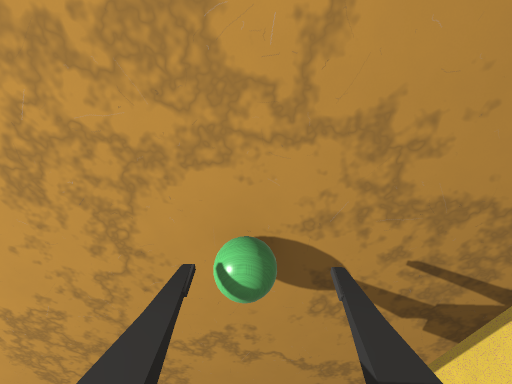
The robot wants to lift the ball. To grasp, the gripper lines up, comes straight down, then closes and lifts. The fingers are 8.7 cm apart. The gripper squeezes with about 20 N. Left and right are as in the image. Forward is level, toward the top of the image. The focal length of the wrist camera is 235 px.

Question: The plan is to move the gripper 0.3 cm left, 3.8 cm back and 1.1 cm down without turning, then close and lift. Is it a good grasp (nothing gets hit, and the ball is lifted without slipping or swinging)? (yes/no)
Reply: no

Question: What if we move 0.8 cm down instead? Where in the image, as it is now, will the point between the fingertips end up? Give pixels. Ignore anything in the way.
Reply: (262, 258)

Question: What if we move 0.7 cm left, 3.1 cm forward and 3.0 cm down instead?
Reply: (253, 201)

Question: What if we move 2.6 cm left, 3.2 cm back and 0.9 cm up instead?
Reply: (223, 311)

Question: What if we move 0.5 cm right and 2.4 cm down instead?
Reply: (269, 242)

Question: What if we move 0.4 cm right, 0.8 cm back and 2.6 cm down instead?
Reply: (267, 249)

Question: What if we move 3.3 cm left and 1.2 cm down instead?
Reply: (215, 253)
